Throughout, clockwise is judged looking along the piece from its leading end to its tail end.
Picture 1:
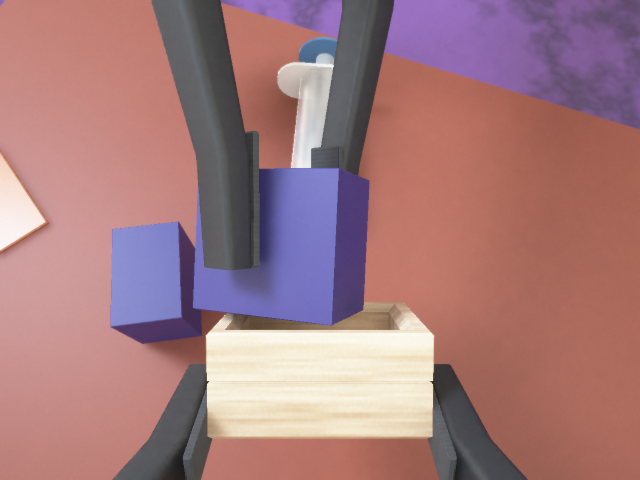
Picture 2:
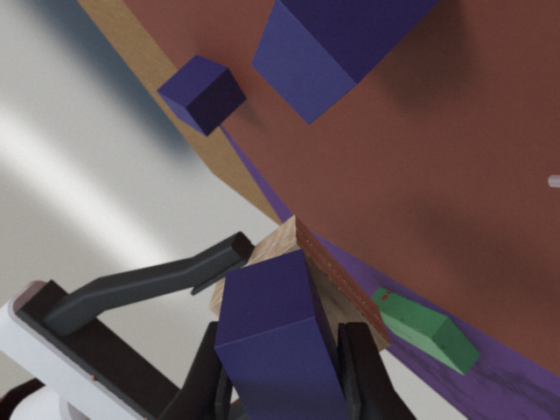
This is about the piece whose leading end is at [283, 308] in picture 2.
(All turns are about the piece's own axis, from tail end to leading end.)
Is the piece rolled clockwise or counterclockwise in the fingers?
clockwise
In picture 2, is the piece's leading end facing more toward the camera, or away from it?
away
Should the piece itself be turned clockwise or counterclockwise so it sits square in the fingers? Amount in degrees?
18 degrees counterclockwise
